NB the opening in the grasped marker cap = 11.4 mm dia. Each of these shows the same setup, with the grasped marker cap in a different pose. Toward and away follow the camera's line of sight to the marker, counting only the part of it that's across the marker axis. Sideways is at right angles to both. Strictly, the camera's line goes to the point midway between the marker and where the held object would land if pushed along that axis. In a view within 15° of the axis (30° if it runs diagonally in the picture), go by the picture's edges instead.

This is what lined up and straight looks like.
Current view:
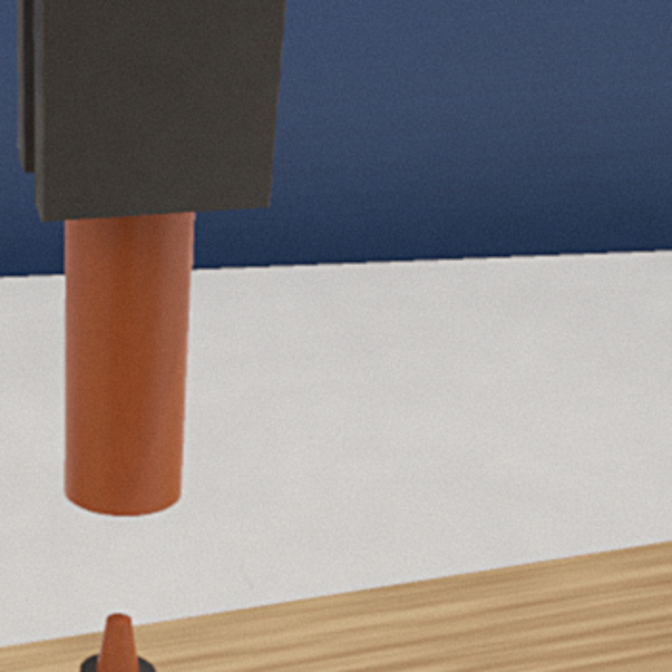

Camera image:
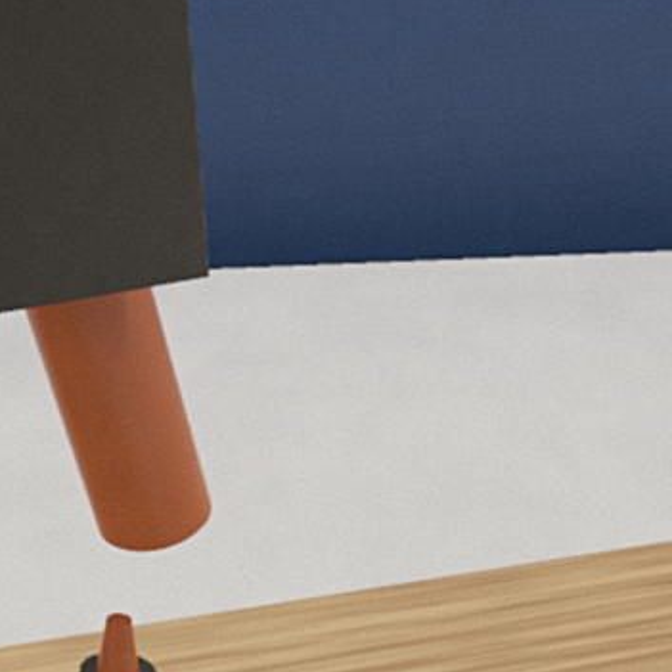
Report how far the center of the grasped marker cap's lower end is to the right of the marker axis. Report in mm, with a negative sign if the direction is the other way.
3.8

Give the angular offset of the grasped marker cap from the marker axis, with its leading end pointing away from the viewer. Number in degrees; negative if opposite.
14

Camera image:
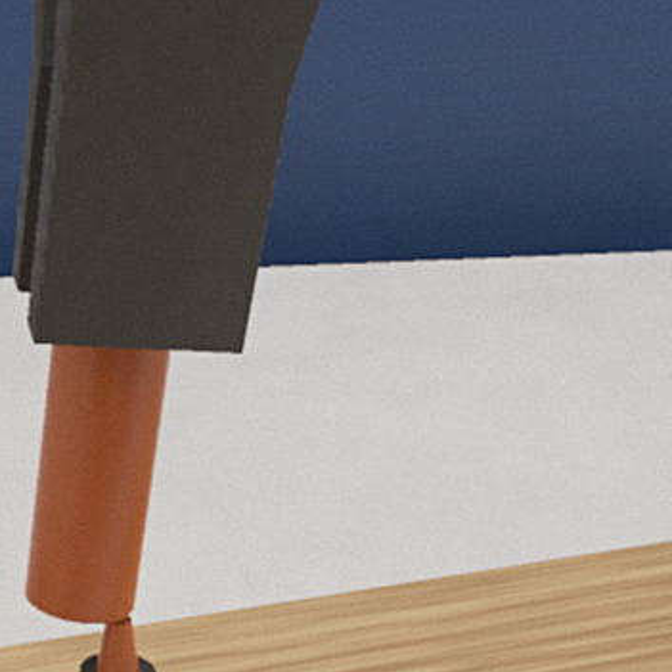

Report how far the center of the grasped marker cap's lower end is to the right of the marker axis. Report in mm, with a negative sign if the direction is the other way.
-4.8

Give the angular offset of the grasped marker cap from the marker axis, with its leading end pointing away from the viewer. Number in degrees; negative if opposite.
-3

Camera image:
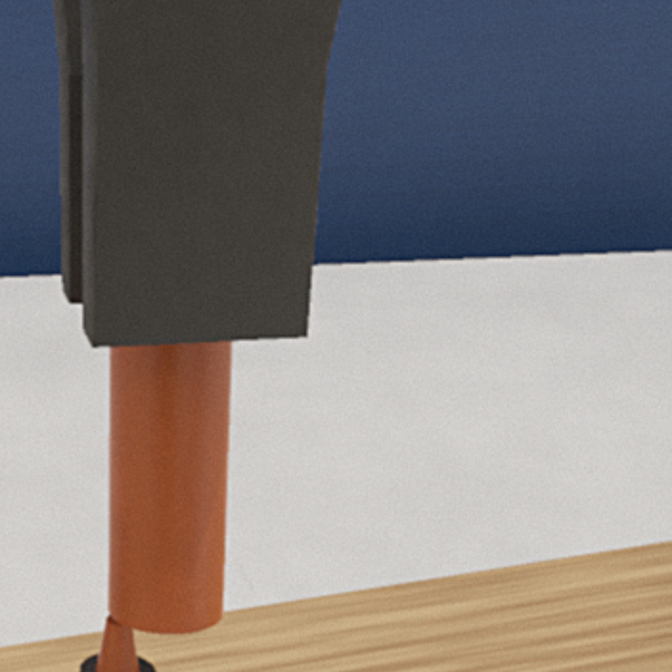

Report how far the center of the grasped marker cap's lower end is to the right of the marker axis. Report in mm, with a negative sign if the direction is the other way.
5.3

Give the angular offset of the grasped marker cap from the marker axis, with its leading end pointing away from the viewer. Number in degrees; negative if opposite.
-6

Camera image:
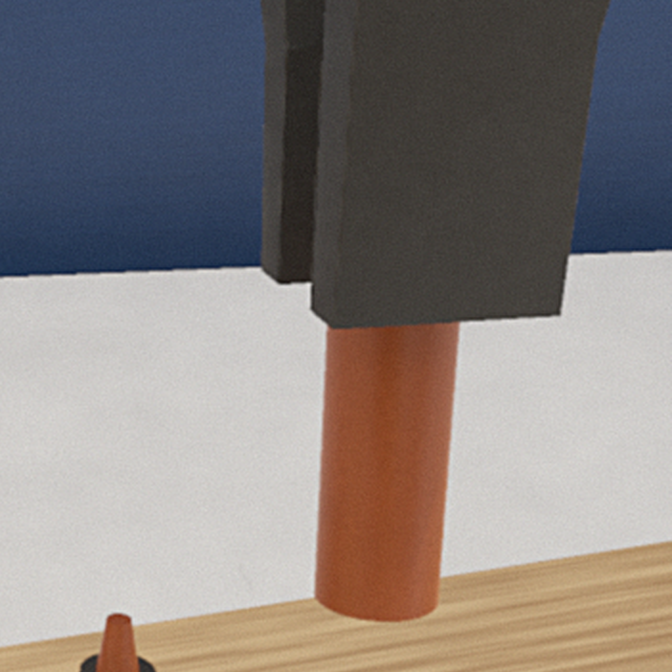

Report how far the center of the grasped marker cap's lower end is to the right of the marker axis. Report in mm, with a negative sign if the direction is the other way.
28.6

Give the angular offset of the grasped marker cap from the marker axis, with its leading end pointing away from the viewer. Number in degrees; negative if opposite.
-5

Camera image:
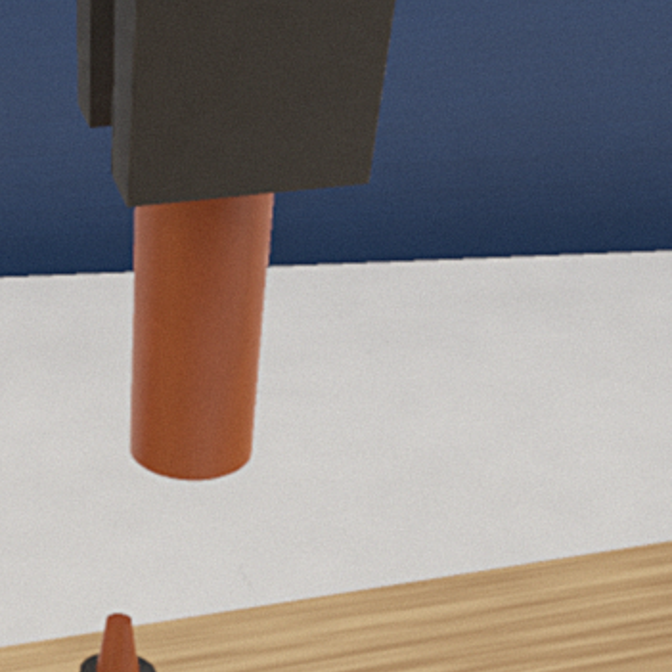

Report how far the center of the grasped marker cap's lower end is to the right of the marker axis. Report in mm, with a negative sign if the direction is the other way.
7.4

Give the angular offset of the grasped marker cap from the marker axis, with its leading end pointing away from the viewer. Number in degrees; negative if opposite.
9

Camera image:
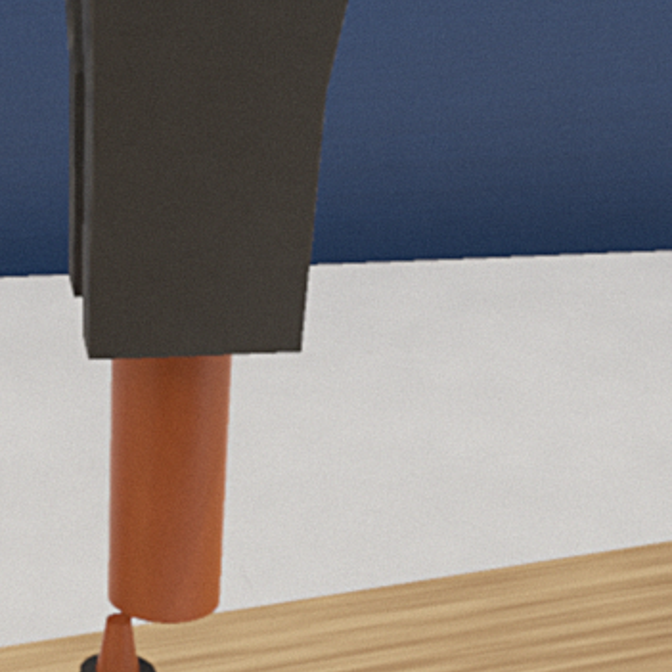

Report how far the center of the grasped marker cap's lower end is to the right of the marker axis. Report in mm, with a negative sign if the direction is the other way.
5.1

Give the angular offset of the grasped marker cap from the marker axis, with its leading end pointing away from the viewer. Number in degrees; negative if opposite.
-1

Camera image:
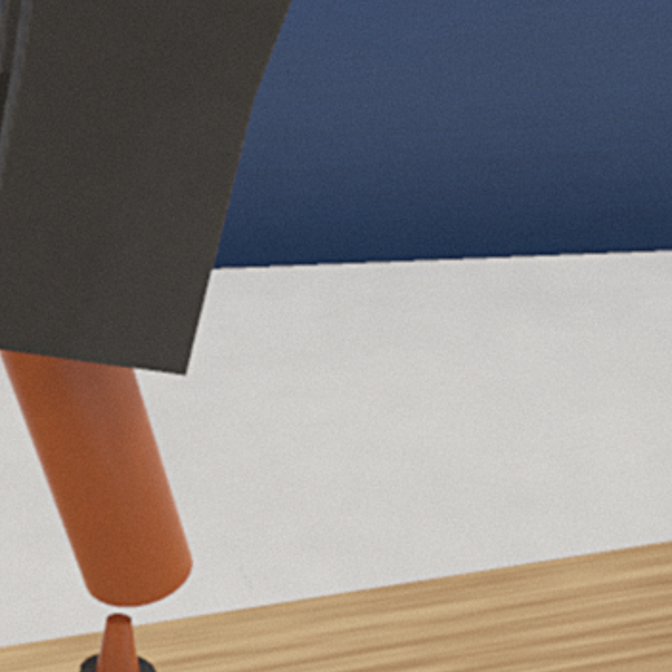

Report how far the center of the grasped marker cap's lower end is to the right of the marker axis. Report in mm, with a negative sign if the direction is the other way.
2.1

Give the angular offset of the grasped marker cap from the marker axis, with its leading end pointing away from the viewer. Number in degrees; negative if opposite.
15
